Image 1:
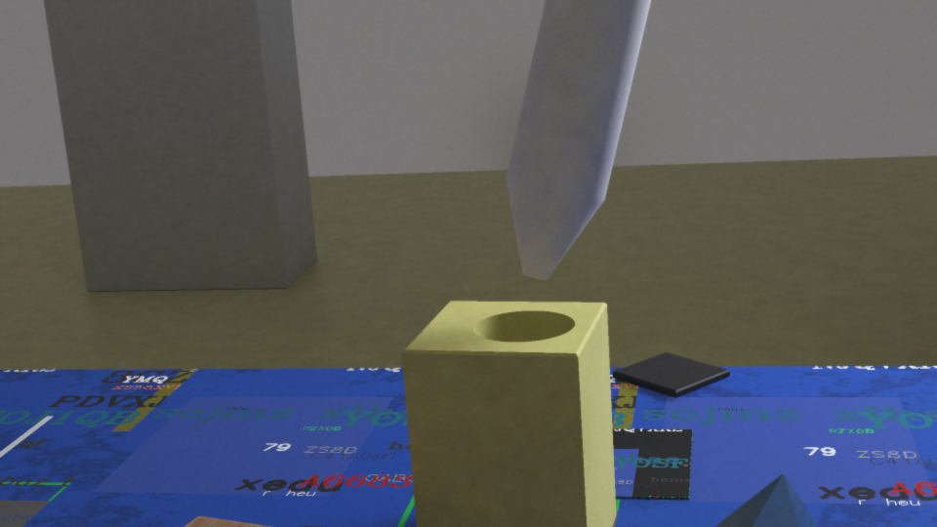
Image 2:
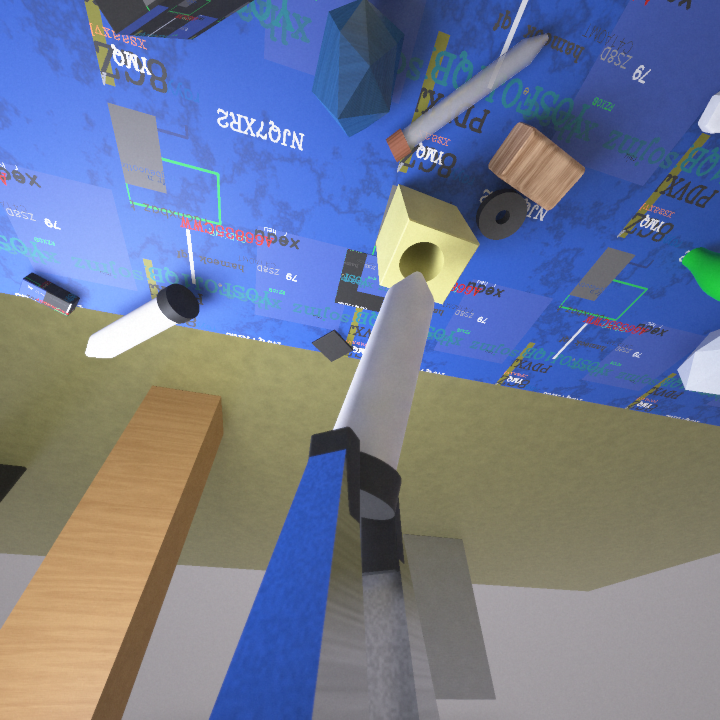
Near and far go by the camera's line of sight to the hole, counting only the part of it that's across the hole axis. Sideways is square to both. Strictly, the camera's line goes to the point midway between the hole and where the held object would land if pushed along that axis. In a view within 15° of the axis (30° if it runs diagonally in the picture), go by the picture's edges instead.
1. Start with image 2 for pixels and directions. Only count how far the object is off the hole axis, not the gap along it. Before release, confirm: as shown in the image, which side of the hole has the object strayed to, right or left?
Left
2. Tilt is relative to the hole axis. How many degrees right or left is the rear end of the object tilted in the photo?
18° left.
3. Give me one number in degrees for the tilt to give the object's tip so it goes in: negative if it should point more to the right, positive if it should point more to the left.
+18°
